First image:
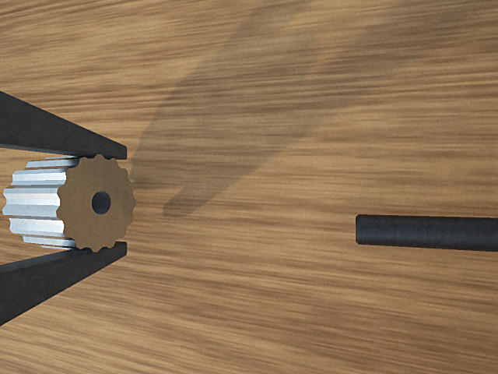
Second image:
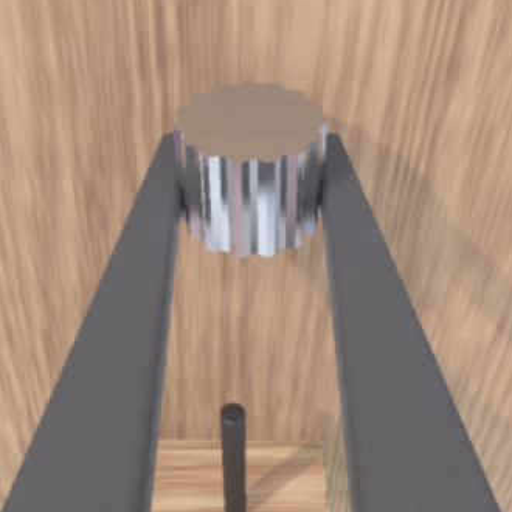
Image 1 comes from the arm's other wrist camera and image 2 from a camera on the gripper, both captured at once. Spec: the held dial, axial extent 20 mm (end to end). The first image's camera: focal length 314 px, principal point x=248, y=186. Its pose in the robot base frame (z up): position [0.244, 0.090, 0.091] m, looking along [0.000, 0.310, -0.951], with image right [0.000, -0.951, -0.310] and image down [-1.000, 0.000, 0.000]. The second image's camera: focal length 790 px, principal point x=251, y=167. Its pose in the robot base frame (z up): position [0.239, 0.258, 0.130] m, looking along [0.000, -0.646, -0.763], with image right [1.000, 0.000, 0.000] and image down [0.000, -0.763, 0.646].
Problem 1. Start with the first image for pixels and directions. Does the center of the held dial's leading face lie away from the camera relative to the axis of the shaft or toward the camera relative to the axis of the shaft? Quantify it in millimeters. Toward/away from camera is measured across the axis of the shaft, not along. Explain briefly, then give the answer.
The first image: leading end at x=101, y=202, shaft at x=355, y=229
The second image: leading end at x=250, y=210, shaft at x=232, y=412
Let g be the gap along the axis, d the offset away from the first image's camera, and s the offset downward in the first image
s ≈ -4.4 mm
In the first image it looks 66.3 mm out along the axis: 1.0 g + 0.01 d = 66.3
In the second image it looks 36.3 mm out along the axis: 0.54 g + 0.84 d - 0.04 s = 36.3
Solving: g = 66.3 mm, d = 0.4 mm
Answer: 0.4 mm away
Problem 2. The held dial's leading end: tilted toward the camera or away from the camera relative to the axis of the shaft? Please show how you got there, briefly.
Leading end at x=101, y=202
20 mm back along its center line: x=51, y=202
If it were straight, that would be at x=47, y=201
The difference has a component of 4.7 px away from the camera
At about 3.06 px/mm, that's 4.7 / 3.06 = 1.5 mm
Its rear end leans asin(1.5 / 20) = 4° that way, so its leading end points toward the camera
Answer: Toward
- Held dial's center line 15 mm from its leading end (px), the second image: x=250, y=144
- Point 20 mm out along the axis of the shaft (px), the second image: x=231, y=362
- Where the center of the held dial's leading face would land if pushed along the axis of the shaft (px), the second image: x=250, y=408
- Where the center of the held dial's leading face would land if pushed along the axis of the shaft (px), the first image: x=355, y=207
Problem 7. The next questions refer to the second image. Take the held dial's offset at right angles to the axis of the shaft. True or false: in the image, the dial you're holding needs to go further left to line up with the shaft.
True
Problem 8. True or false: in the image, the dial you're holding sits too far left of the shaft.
False
